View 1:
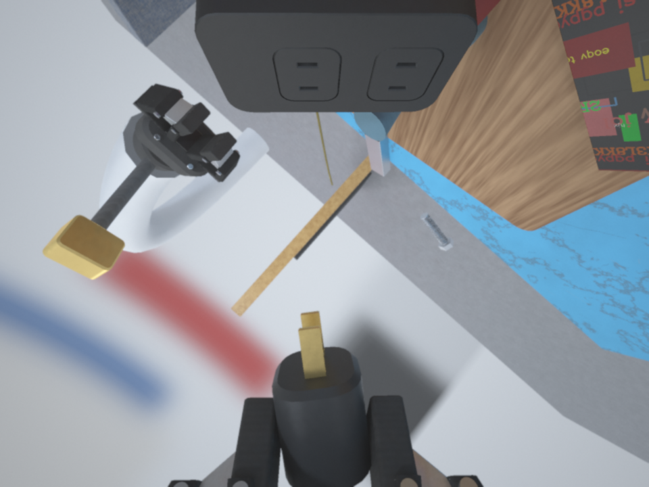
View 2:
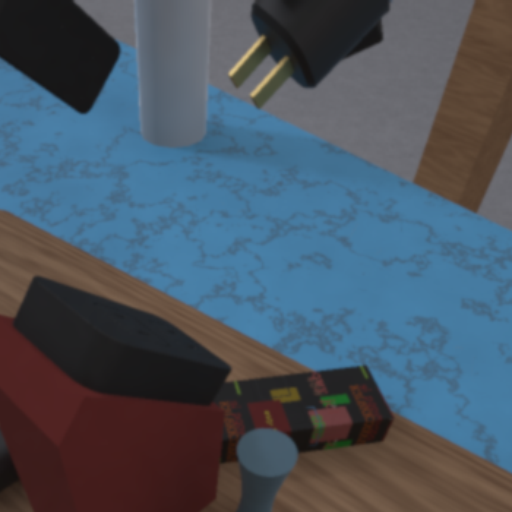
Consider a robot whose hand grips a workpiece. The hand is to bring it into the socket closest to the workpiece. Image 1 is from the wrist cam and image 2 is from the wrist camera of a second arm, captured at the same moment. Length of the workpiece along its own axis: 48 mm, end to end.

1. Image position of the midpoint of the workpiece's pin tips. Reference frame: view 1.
[309, 319]
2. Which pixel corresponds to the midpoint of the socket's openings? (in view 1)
[308, 77]
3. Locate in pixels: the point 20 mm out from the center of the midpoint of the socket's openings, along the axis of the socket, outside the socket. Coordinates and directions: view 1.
[308, 129]
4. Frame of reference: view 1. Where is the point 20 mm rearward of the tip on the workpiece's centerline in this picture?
[317, 378]
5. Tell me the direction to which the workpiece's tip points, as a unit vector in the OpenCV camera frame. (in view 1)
[-0.13, -0.98, -0.13]
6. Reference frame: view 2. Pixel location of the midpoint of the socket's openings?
[132, 324]
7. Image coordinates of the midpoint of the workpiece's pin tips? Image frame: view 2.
[243, 92]
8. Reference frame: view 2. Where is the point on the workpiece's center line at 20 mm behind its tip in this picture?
[289, 41]
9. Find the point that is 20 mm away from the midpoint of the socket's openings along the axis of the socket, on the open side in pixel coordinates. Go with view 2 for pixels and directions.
[157, 276]
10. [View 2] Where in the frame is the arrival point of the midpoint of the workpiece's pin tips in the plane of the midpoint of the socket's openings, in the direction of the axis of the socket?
[125, 319]
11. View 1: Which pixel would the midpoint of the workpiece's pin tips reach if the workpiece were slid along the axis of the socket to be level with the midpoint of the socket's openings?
[308, 69]
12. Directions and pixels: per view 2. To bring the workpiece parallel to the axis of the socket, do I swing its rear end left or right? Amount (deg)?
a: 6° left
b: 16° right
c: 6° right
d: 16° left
d
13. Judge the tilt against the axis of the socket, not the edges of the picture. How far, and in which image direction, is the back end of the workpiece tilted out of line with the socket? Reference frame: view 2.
16° to the right
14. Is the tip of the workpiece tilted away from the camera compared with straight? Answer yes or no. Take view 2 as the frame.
yes
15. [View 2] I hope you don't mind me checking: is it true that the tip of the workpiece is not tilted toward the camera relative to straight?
Yes
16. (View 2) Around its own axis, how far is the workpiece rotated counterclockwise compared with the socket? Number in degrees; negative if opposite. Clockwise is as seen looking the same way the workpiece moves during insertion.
0
